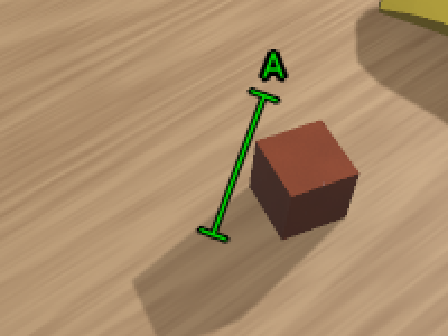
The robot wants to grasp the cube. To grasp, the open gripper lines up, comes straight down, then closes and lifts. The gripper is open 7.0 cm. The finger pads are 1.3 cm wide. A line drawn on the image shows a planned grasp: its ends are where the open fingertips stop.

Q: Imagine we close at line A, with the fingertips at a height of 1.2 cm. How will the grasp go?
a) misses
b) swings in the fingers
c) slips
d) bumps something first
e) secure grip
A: c
